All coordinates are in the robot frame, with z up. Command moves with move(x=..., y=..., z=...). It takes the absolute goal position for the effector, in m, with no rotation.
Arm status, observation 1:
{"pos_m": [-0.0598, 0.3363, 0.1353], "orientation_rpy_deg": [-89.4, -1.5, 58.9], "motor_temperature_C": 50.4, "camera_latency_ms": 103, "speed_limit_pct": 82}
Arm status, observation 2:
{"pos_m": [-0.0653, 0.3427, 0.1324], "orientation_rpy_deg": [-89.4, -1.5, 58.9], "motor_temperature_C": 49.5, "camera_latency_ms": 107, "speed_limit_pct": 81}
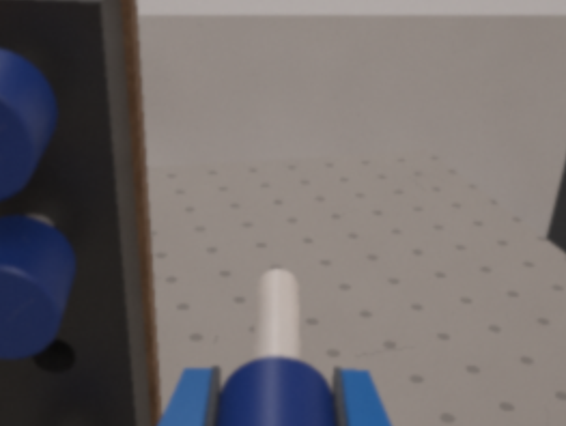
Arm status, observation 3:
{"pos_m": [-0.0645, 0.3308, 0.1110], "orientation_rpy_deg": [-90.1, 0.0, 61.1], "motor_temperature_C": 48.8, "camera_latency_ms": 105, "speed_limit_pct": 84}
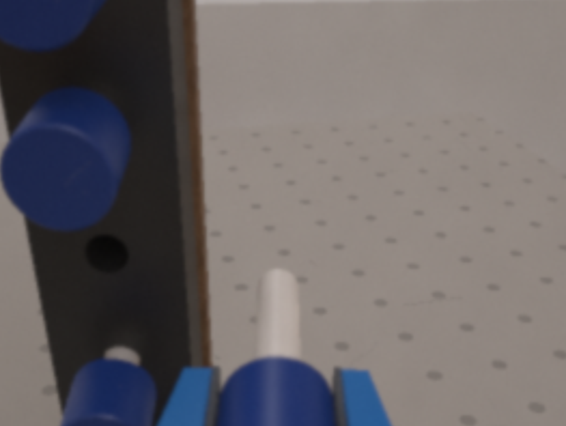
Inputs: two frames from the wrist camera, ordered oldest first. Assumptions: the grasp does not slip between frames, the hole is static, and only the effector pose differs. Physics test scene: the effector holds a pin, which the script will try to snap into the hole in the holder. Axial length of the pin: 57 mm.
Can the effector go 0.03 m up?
move(x=-0.0645, y=0.3308, z=0.1410)
